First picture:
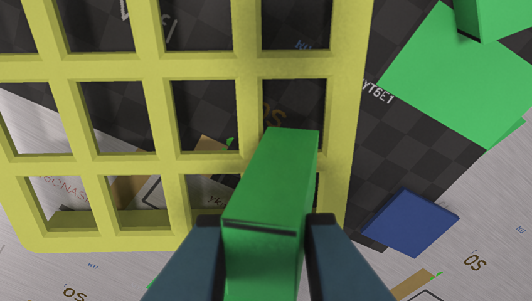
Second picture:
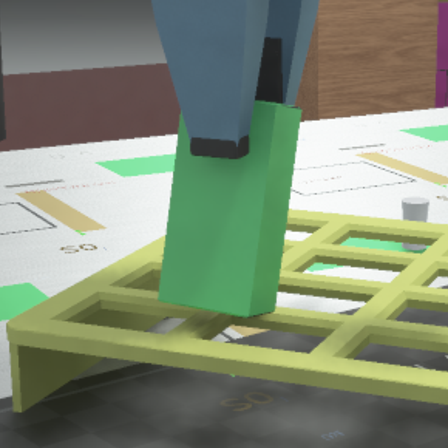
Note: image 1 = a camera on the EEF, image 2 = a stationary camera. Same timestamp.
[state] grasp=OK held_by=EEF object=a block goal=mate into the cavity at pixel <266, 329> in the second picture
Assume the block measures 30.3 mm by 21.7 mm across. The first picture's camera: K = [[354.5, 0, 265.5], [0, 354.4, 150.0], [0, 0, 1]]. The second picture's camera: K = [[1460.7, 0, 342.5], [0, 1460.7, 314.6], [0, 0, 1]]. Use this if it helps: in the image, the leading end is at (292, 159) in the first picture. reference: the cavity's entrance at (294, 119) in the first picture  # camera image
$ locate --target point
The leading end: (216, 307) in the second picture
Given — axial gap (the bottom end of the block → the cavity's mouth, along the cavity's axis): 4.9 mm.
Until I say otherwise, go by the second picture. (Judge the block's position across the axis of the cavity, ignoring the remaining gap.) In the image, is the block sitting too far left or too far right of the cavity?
Left
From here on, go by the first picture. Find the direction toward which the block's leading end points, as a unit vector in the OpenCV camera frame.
[0.21, -0.45, 0.87]
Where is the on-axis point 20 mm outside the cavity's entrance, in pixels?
(298, 142)
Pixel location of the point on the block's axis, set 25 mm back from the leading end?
(282, 190)
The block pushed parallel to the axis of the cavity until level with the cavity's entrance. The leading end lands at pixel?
(291, 153)
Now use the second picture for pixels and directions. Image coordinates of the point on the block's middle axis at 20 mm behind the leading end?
(225, 243)
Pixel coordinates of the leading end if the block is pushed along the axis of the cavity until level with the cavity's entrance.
(217, 322)
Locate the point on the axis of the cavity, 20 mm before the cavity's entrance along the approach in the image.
(266, 266)
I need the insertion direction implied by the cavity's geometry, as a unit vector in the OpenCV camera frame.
[-0.01, 0.95, 0.31]
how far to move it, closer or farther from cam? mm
closer, 7 mm
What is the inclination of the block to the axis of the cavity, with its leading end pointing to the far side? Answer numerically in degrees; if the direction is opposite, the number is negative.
-10
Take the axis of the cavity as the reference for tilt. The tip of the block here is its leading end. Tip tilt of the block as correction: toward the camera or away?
As correction, the tip should be tilted 10° away from the camera.
